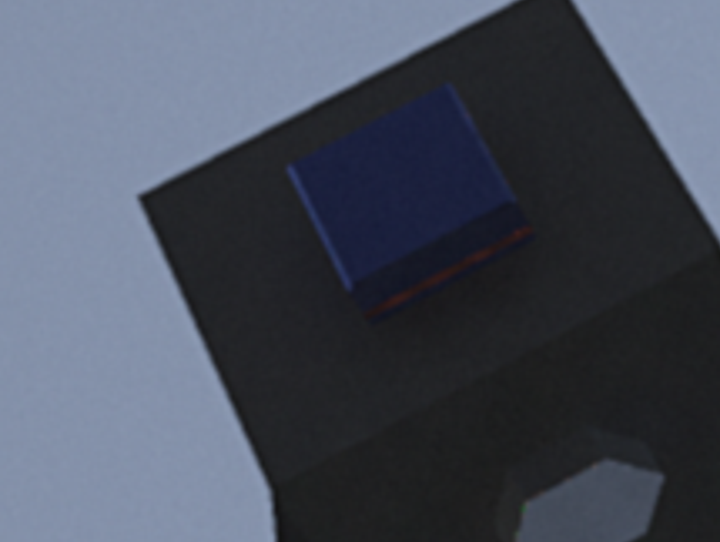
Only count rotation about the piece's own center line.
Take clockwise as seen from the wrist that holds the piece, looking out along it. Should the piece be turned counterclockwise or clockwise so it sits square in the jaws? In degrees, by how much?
15° counterclockwise
